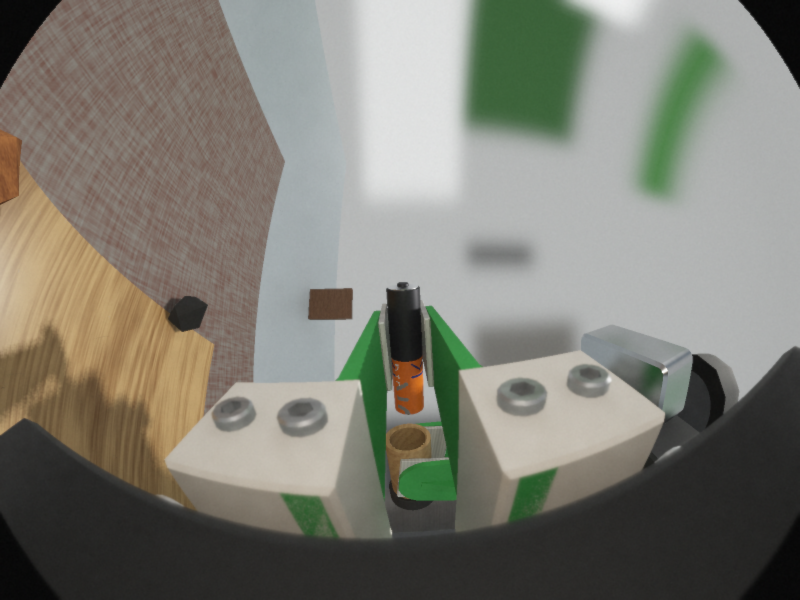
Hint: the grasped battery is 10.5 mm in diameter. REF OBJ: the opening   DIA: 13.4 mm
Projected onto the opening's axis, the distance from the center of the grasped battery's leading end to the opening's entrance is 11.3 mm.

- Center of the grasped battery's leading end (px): (409, 407)
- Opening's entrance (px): (407, 437)
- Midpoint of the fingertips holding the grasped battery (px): (405, 331)
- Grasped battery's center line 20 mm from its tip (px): (406, 357)
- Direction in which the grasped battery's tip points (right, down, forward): [0.06, 0.97, 0.22]
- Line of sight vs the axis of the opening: 49 degrees
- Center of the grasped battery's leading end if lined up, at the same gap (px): (405, 413)
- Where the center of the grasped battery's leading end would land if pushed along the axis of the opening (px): (411, 430)
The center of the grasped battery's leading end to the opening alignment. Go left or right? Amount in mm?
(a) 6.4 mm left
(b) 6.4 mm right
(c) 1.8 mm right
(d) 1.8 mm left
d
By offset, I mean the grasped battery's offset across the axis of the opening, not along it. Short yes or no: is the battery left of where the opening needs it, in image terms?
No
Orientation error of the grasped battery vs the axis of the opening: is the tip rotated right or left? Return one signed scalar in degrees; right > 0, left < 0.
-2
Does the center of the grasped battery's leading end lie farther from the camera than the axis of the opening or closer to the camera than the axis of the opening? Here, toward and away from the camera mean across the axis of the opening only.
Farther
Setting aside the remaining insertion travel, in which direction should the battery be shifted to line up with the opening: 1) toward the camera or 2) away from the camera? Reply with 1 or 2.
1
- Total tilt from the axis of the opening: 2 degrees
